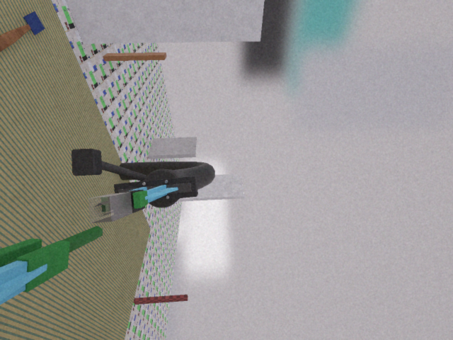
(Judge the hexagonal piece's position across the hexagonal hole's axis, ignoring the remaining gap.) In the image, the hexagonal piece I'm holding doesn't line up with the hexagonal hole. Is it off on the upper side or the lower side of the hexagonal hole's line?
lower
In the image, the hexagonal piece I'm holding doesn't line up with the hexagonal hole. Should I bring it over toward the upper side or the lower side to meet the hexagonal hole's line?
upper
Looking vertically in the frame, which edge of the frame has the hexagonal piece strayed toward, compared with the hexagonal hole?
The bottom edge
